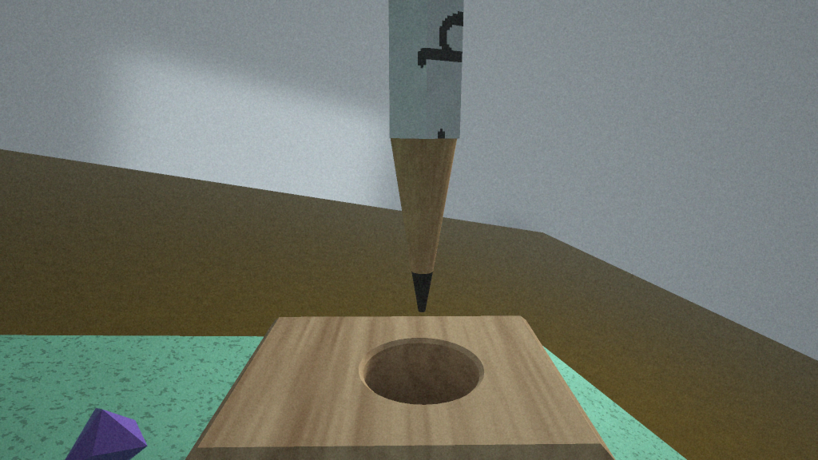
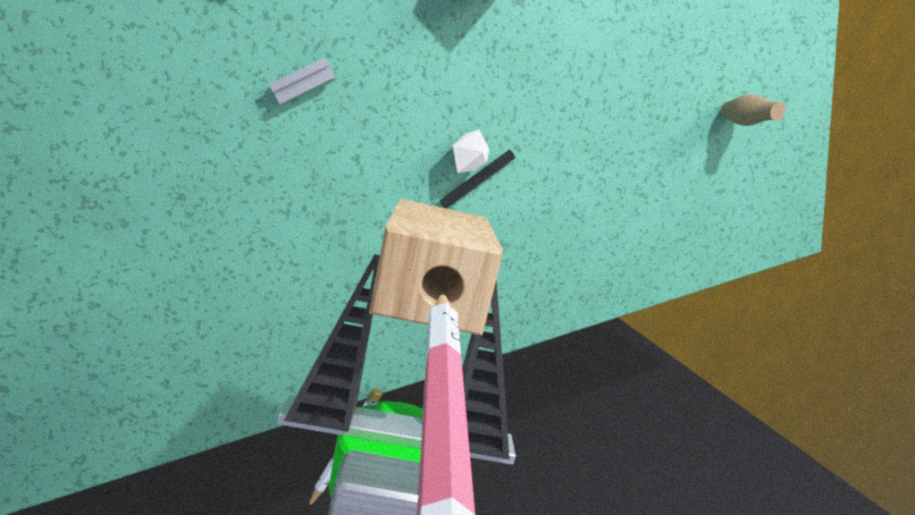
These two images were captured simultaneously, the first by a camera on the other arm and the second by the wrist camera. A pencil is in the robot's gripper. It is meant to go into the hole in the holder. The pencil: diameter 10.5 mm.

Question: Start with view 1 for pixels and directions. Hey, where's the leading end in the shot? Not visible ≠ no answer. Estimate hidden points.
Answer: (421, 310)
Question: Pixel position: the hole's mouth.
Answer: (421, 366)
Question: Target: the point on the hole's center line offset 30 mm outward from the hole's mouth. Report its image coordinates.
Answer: (423, 170)
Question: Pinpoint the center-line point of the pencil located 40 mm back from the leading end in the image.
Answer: (425, 19)
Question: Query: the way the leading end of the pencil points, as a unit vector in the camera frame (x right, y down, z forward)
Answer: [0.00, 0.97, 0.23]
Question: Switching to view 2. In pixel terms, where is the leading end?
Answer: (442, 293)
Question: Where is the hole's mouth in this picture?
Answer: (442, 286)
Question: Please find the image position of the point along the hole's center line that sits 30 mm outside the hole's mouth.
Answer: (442, 312)
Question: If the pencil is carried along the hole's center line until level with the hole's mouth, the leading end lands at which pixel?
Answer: (442, 286)
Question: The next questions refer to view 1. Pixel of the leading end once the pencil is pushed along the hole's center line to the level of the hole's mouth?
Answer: (421, 366)
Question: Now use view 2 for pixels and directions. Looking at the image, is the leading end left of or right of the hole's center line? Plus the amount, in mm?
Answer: 0 mm
